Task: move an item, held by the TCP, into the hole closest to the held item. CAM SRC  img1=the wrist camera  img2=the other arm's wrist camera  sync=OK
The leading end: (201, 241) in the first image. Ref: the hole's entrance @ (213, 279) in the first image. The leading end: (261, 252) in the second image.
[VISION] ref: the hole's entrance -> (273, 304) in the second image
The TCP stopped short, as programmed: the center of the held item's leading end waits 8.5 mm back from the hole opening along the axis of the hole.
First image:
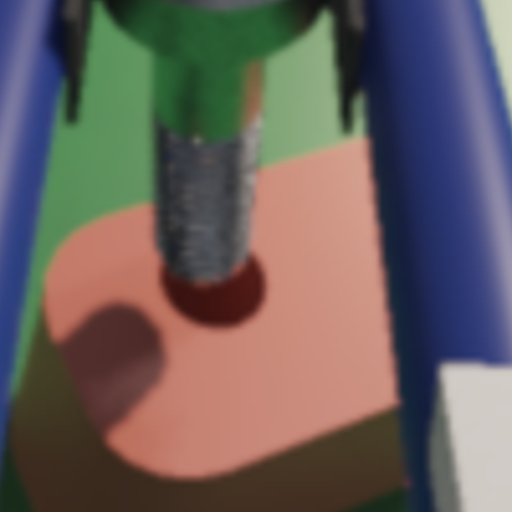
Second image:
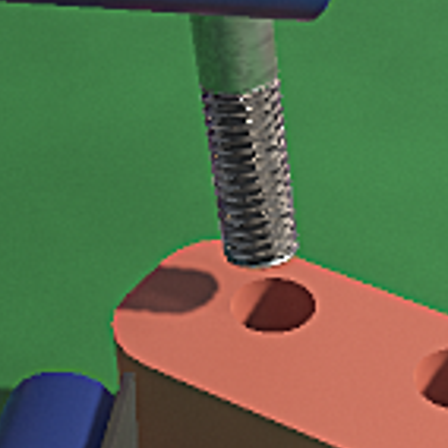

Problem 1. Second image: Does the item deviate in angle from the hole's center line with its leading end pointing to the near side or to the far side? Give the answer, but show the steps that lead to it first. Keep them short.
Leading end at (261, 252)
30 mm back along its center line: (237, 71)
If it were straight, that would be at (258, 85)
The difference has a component of 17.1 px to the far side
At about 3.76 px/mm, that's 17.1 / 3.76 = 4.5 mm
Its back end leans asin(4.5 / 30) = 9° that way, so its leading end points to the near side
Answer: Near side

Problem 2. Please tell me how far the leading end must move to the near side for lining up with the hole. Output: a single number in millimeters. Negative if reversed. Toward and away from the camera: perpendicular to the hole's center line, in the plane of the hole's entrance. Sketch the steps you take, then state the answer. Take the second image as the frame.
The second image: leading end at (261, 252), hole at (273, 304)
The first image: leading end at (201, 241), hole at (213, 279)
Let g be the gap along the axis, d the offset away from the second image's camera, and s the offset to the right in the second image
s ≈ -1.7 mm
In the second image it looks 8.2 mm out along the axis: 0.76 g + 0.65 d = 8.2
In the first image it looks -3.0 mm across the axis (right is positive): -0.98 d + 0.2 s = -3.0
Solving: g = 8.5 mm, d = 2.7 mm
Answer: 2.7

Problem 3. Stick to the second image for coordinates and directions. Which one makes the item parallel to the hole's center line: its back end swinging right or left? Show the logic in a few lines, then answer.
Leading end at (261, 252)
30 mm back along its center line: (237, 71)
If it were straight, that would be at (258, 85)
The difference has a component of 20.4 px left
At about 6.99 px/mm, that's 20.4 / 6.99 = 2.9 mm
Its back end leans asin(2.9 / 30) = 6° that way, so its leading end points right
Answer: Right
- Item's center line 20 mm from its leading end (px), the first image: (206, 144)
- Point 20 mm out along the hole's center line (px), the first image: (250, 191)
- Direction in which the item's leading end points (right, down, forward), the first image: [-0.02, 0.66, 0.75]
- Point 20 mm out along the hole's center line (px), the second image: (271, 202)
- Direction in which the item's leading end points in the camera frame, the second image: [0.08, 0.80, 0.59]
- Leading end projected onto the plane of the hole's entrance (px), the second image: (262, 294)
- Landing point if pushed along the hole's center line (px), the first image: (187, 277)

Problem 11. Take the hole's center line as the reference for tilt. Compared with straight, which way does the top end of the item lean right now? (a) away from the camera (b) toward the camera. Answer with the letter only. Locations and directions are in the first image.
b

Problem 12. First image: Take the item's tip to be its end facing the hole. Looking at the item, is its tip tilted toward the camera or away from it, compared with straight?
away
